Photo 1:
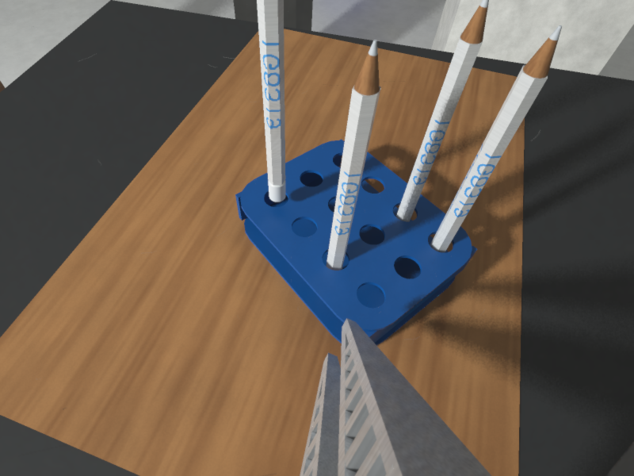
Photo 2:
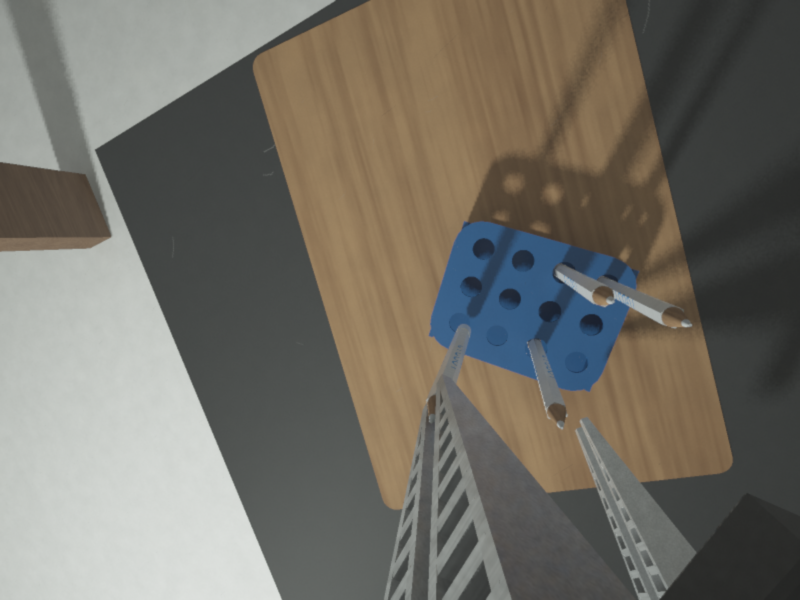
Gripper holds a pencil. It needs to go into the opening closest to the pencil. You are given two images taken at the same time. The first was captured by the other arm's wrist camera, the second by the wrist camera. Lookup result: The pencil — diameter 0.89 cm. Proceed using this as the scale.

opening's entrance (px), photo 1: [276, 197]
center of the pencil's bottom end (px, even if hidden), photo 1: [277, 197]
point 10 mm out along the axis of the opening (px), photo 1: [275, 185]
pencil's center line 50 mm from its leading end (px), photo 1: [274, 119]
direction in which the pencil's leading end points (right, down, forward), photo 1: [-0.03, 0.58, 0.82]
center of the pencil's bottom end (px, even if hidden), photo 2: [464, 330]
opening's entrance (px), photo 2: [459, 323]
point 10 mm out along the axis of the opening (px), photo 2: [458, 326]
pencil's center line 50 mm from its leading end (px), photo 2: [456, 352]
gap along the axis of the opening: 6.1 mm
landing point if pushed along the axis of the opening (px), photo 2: [464, 328]
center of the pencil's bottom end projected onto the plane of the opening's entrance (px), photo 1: [277, 204]

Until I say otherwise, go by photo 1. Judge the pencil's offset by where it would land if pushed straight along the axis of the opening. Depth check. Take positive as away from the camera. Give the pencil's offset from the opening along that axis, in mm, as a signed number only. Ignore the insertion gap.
-4.9

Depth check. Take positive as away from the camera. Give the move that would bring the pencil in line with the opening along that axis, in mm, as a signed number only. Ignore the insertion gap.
+4.9
